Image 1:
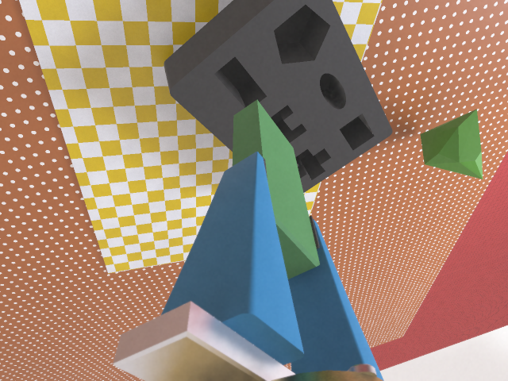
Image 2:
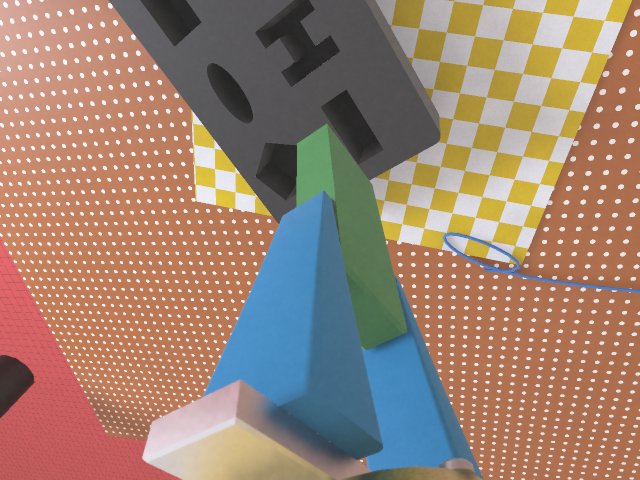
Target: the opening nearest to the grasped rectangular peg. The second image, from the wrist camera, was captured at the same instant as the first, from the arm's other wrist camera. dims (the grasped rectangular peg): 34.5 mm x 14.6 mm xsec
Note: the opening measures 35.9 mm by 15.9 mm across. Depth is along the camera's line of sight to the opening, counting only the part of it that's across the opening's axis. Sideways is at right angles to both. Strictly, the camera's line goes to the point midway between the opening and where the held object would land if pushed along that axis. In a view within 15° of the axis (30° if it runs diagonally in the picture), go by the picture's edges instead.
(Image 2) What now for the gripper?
Tilt the grasped rectangular peg's tail end 16° left, pivoting on its tip. Then push it straight in.

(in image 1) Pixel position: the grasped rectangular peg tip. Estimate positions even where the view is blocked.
[264, 131]

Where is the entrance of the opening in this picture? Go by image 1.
[241, 85]

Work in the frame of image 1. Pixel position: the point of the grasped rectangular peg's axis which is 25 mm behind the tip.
[267, 156]

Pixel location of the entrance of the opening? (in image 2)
[352, 128]

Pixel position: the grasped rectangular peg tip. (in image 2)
[335, 163]

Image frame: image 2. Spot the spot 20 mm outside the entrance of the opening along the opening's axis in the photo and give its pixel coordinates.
[346, 140]

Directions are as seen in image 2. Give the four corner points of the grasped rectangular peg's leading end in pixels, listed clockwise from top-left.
[301, 142], [326, 126], [368, 182], [344, 196]

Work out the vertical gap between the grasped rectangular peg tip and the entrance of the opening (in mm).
49

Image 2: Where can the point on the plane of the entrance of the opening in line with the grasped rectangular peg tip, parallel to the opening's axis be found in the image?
[352, 129]

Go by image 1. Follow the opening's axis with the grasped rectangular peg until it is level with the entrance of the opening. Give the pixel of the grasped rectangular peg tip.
[241, 84]
